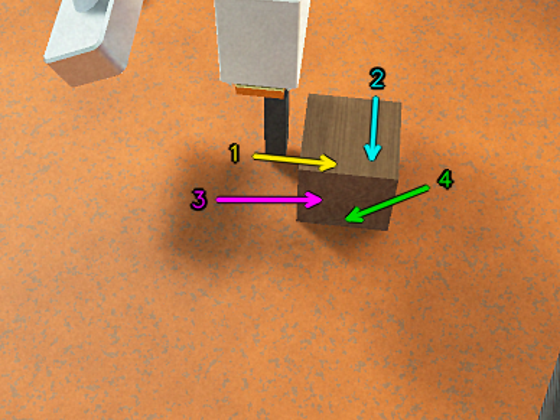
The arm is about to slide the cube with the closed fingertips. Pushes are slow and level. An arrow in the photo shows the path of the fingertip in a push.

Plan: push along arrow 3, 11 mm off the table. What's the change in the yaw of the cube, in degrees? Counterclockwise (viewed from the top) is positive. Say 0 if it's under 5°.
11

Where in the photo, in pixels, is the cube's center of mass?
(348, 162)

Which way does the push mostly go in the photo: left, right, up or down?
right

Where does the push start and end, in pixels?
From (218, 199) to (318, 199)
